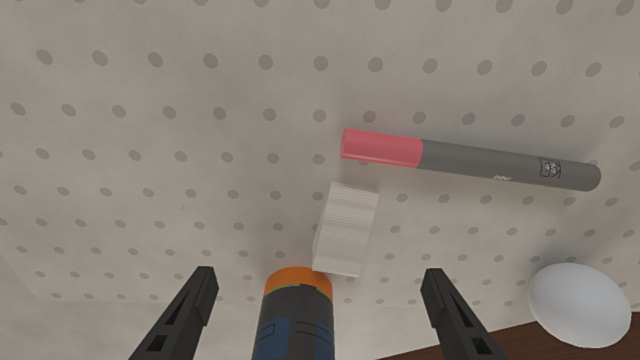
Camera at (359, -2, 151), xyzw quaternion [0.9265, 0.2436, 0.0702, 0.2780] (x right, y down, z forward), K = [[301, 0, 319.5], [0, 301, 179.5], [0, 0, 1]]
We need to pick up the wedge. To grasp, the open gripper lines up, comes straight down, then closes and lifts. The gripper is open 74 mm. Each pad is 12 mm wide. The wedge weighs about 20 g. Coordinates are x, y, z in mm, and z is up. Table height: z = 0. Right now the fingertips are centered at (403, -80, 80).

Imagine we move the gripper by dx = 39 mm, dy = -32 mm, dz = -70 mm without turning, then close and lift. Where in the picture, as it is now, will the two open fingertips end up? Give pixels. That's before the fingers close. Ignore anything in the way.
(290, 236) and (406, 237)

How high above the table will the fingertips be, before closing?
11 mm

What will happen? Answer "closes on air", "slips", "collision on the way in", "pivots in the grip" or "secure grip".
secure grip
